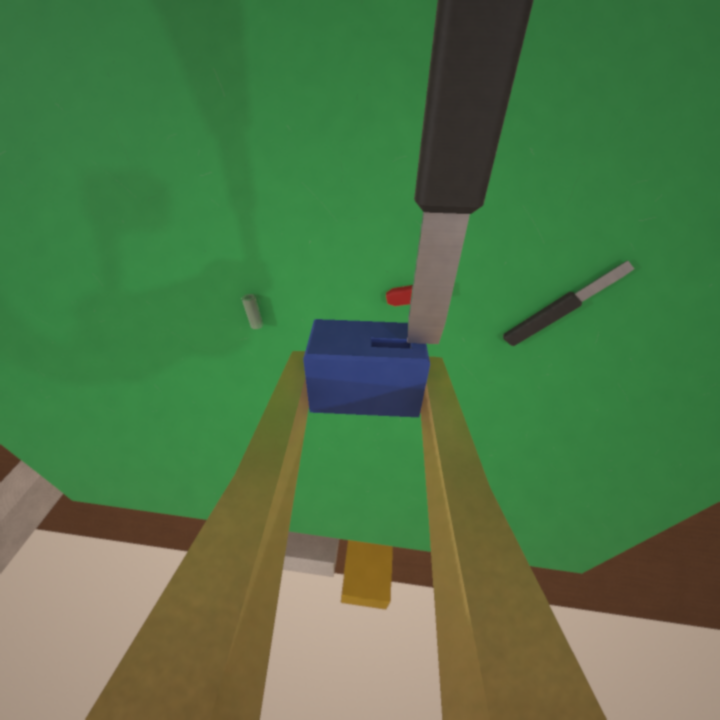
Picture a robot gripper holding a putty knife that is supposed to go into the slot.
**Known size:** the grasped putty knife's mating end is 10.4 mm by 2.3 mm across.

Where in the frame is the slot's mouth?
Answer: (391, 343)
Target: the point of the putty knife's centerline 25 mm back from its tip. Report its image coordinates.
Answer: (436, 264)
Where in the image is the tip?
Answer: (422, 342)
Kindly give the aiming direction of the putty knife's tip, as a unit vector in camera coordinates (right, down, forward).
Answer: [-0.02, 0.77, 0.64]
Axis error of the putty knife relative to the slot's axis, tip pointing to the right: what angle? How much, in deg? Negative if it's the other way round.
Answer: 0
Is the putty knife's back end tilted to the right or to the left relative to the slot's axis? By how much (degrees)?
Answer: 0 deg
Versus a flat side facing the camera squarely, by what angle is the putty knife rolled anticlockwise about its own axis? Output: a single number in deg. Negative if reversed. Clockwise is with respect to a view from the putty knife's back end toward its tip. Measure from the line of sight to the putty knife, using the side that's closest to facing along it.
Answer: +12
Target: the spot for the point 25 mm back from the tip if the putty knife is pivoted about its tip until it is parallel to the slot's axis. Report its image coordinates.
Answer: (436, 264)
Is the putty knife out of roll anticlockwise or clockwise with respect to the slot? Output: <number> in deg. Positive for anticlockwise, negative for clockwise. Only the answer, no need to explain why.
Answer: 0
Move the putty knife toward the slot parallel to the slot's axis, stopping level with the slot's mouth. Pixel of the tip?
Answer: (422, 345)
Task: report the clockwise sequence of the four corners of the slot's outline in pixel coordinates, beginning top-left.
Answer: (371, 338), (411, 339), (412, 348), (371, 346)
